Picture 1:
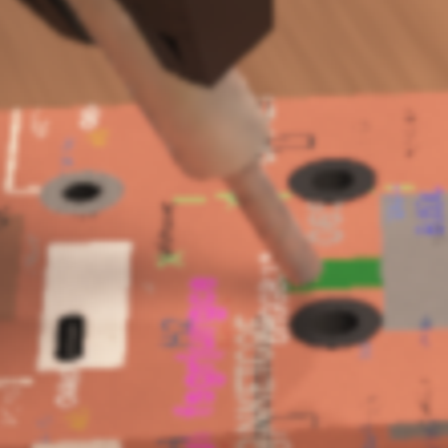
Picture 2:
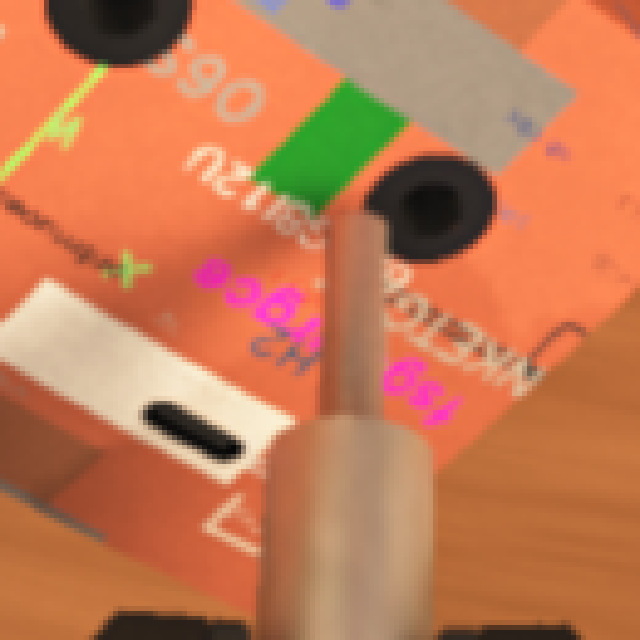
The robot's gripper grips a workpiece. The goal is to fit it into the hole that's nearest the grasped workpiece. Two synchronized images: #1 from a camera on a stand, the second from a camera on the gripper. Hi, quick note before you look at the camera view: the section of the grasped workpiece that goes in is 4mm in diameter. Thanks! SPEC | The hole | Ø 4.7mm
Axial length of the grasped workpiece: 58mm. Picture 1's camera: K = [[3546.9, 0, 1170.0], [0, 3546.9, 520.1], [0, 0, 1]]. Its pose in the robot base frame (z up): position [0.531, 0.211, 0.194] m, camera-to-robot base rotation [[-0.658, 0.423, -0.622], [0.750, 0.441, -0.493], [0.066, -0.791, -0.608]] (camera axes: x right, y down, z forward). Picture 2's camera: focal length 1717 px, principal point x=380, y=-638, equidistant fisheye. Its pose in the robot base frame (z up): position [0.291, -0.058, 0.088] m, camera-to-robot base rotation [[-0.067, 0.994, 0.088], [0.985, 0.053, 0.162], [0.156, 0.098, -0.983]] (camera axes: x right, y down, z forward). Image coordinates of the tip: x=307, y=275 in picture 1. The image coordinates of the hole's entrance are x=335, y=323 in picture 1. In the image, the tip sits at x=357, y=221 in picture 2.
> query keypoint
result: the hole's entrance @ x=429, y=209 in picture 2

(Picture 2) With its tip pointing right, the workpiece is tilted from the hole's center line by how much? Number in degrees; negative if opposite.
14
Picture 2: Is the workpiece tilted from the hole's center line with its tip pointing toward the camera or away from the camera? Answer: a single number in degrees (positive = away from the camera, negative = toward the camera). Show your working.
Tip at x=357, y=221
20 mm back along its center line: x=348, y=481
If it were straight, that would be at x=409, y=410
The difference has a component of 70.2 px away from the camera
At about 12.11 px/mm, that's 70.2 / 12.11 = 5.8 mm
Its back end leans asin(5.8 / 20) = 17° that way, so its tip points toward the camera
So: -17
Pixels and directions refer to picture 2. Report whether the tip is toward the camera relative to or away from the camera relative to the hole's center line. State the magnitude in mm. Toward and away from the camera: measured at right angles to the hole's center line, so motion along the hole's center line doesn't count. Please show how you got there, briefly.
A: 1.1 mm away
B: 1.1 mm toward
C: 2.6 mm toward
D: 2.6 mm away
Picture 2: tip at x=357, y=221, hole at x=429, y=209
Picture 1: tip at x=307, y=275, hole at x=335, y=323
Let g be the gap along the axis, d the offset away from picture 2's camera, and s the offset to the right in picture 2
s ≈ -4.9 mm
In picture 2 it looks -0.7 mm out along the axis: 0.58 g + 0.81 d + 0.03 s = -0.7
In picture 1 it looks 5.0 mm out along the axis: 0.83 g - 0.45 d - 0.34 s = 5.0
Solving: g = 2.6 mm, d = -2.6 mm
So: C
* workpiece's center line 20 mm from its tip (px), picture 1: x=214, y=130
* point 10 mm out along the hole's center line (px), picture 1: x=327, y=239
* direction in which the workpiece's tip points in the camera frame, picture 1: [0.27, 0.65, 0.71]
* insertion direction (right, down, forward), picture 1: [-0.07, 0.79, 0.61]
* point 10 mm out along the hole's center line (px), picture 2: x=458, y=293
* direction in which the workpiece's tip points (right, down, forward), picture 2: [0.02, -0.43, 0.90]
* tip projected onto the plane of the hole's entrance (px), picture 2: x=351, y=200
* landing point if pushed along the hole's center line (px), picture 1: x=309, y=297
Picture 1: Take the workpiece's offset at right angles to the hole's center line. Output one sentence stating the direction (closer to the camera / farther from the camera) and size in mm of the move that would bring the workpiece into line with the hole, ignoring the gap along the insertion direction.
Move it 5.0 mm closer to the camera.
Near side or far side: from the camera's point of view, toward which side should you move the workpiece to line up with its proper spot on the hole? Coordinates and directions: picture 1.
Near side
